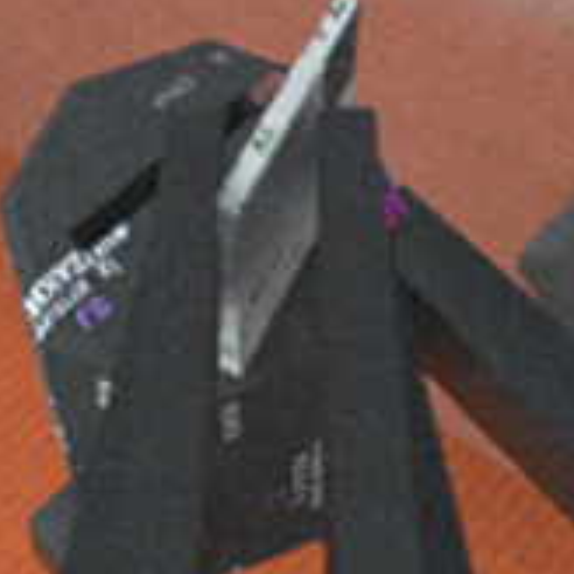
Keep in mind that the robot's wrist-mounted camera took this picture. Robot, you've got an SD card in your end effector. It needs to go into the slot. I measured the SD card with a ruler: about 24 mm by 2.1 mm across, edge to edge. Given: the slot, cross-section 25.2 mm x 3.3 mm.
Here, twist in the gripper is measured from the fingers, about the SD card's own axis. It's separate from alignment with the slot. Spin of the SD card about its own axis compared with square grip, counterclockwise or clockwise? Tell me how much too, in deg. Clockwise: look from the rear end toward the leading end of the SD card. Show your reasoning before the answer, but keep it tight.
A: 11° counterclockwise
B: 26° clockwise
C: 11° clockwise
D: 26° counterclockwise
Across its leading end, its midline runs from [276, 265] to [295, 274]
Square in the fingers, that would run from [275, 269] to [296, 269]
So it's rolled about 26° clockwise
=> B

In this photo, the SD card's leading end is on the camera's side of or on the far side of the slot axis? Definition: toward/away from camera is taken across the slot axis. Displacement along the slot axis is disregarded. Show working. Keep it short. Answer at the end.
Leading end at [285, 269], slot at [167, 169]
Gap along the axis ≈ 1.6 mm
Pushed straight in, it lands at [285, 276]
Its miss has a component of 112.1 px towards the camera
Scale that way ≈ 8.72 px/mm
Offset = 112.1 / 8.72 = 12.9 mm
=> Camera's side

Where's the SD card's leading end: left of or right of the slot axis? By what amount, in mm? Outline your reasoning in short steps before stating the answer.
Leading end at [285, 269], slot at [167, 169]
Gap along the axis ≈ 1.6 mm
Pushed straight in, it lands at [285, 276]
Its miss has a component of 113.8 px right
Scale that way ≈ 9.69 px/mm
Offset = 113.8 / 9.69 = 11.7 mm
=> Right, 11.7 mm

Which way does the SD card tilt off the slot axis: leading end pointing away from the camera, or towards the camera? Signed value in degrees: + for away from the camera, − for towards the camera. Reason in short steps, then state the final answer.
If it were straight, the SD card would be seen about 26° from end-on
It's seen about 26° from end-on
Its rear end leans 26 - 26 = 0°
=> 0

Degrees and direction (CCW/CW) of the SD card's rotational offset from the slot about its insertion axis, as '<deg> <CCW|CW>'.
19 CCW

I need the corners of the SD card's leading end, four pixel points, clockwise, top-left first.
[328, 171], [346, 179], [239, 376], [219, 367]

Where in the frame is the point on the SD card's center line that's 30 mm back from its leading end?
[289, 109]

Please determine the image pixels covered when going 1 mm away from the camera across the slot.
8.3

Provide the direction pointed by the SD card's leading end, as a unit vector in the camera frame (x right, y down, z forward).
[0.01, 0.63, 0.78]

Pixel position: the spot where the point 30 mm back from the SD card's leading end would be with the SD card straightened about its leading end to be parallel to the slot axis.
[289, 109]

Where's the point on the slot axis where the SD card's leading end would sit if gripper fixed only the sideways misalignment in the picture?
[167, 161]
